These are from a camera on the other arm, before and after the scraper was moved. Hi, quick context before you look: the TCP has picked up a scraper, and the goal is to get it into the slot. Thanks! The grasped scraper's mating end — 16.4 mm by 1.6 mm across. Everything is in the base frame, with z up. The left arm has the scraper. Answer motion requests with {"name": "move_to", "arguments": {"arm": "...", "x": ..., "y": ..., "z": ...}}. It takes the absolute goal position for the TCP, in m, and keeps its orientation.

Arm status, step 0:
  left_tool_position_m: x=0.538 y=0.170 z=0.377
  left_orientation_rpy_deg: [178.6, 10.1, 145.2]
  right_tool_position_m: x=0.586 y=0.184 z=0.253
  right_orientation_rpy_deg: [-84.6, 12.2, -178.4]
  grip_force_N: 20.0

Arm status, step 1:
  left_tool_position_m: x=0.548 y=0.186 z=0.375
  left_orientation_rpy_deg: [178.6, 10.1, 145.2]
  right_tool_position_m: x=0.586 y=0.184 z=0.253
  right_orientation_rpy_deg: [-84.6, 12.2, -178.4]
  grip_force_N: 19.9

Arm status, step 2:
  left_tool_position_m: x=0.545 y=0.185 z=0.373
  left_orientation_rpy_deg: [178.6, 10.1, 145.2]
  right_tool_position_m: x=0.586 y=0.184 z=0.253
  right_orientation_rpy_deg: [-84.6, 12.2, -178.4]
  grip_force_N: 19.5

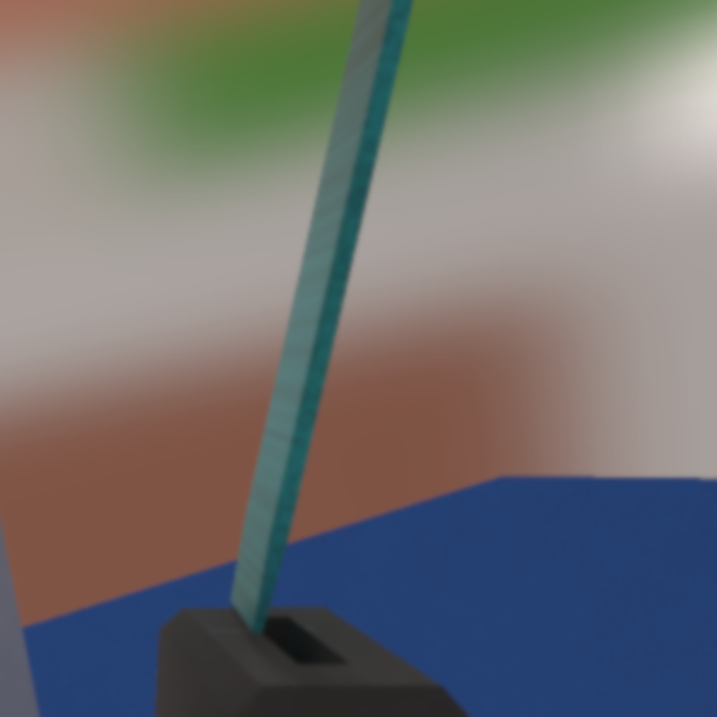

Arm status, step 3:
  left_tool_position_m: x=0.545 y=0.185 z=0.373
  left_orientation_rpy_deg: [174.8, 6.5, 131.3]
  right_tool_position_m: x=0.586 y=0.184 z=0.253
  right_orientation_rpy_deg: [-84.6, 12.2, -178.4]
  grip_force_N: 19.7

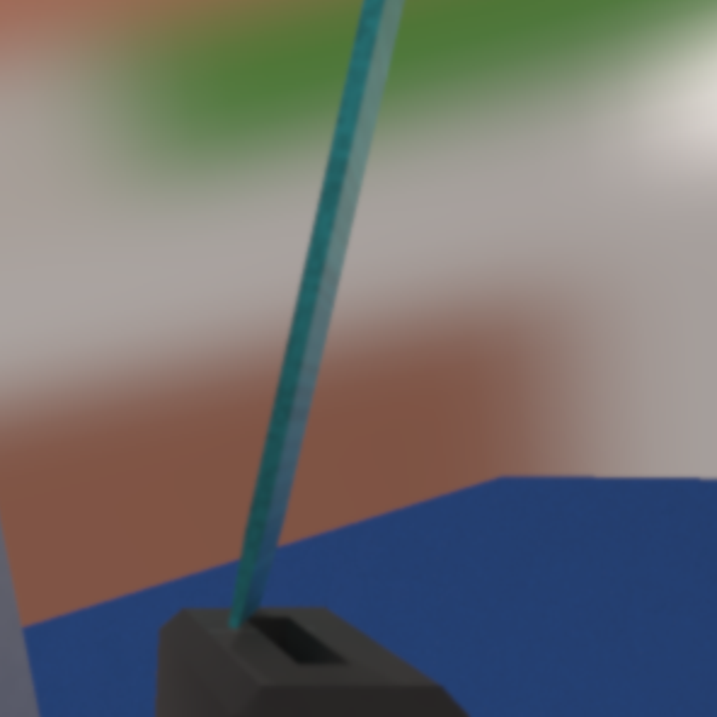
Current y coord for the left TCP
0.185 m
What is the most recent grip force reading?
19.7 N
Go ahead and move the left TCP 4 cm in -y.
{"name": "move_to", "arguments": {"arm": "left", "x": 0.545, "y": 0.145, "z": 0.373}}
